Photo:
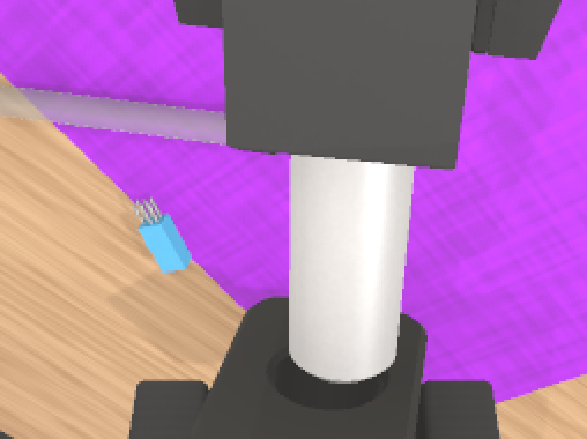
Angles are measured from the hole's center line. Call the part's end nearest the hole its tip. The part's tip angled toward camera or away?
away
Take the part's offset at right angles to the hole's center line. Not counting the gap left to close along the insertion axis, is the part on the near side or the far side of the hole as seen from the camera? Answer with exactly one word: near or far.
far
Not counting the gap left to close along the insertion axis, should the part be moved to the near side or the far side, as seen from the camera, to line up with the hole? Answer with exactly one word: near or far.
near
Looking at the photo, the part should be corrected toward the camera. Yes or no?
Yes
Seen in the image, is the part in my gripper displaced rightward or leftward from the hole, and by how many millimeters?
Rightward, 1.7 mm
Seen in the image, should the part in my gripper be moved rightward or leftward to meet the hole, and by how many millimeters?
Leftward, 1.7 mm
